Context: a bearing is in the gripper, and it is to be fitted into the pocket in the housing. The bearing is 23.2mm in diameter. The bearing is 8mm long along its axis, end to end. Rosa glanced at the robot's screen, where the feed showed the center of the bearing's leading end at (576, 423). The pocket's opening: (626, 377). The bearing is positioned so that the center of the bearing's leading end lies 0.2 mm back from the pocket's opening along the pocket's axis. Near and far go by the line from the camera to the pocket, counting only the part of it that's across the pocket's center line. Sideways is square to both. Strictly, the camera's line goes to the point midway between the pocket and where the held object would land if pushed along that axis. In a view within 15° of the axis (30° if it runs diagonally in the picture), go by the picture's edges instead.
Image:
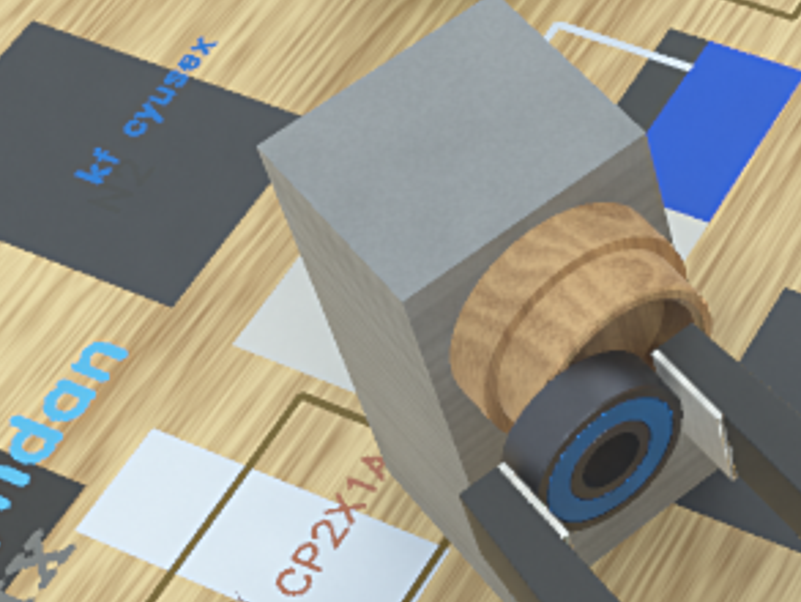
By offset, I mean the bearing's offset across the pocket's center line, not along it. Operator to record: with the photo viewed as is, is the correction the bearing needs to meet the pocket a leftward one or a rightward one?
Rightward
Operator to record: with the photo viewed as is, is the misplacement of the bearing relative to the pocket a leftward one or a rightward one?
Leftward
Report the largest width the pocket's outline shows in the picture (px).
185 px
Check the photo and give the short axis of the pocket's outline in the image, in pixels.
97 px
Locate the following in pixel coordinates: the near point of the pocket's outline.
(592, 341)
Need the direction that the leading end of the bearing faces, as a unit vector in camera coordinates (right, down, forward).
[-0.67, -0.50, 0.55]
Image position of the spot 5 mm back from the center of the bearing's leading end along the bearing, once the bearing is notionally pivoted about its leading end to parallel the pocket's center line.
(599, 447)
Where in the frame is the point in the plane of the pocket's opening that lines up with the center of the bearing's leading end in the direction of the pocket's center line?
(575, 423)
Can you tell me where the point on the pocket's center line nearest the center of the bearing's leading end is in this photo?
(627, 378)
